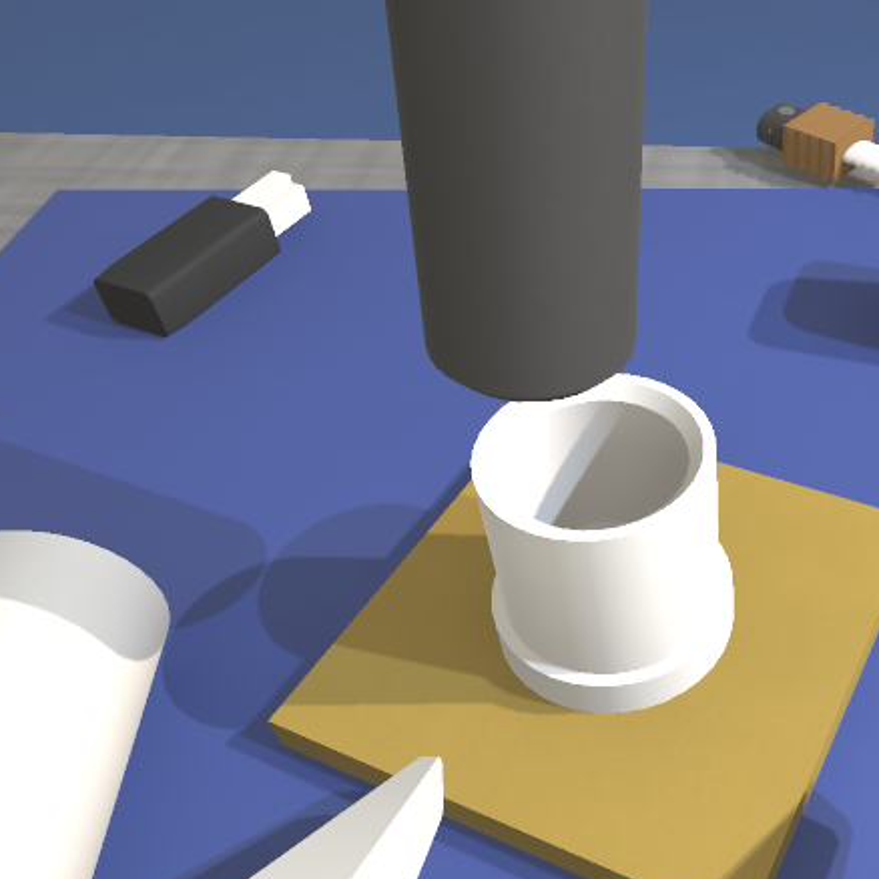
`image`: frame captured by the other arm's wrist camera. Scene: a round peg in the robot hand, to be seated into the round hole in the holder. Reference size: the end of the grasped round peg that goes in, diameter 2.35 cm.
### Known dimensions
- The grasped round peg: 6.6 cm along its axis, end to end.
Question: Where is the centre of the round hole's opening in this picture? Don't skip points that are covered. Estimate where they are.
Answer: [593, 450]

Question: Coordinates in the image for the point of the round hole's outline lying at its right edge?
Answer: [687, 436]

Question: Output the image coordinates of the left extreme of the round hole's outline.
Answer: [498, 464]

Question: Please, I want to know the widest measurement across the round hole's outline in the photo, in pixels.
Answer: 190

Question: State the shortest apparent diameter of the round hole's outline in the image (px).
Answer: 127

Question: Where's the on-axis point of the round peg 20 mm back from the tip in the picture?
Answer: [525, 185]

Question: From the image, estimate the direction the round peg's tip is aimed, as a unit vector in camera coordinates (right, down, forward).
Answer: [-0.06, 0.75, 0.66]

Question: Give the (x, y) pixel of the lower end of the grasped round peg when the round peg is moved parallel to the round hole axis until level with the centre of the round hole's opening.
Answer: [555, 480]

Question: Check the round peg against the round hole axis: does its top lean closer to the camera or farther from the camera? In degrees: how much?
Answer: 4° farther

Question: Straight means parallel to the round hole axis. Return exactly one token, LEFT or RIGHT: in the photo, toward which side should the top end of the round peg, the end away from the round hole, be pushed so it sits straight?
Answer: LEFT

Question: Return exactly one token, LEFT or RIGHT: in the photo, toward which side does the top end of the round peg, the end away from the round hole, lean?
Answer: RIGHT

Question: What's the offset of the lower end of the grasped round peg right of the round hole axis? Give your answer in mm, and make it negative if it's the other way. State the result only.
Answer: -5.5

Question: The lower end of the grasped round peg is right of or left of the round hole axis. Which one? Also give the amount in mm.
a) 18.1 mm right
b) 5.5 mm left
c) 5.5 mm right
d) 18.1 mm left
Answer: b

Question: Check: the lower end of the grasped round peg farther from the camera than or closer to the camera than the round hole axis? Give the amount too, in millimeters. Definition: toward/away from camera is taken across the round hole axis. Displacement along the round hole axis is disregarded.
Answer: 4.6 mm closer

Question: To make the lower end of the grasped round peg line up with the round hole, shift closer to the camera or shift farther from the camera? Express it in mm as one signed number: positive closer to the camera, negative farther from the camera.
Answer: -4.6

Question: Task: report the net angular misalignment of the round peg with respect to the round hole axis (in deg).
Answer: 7
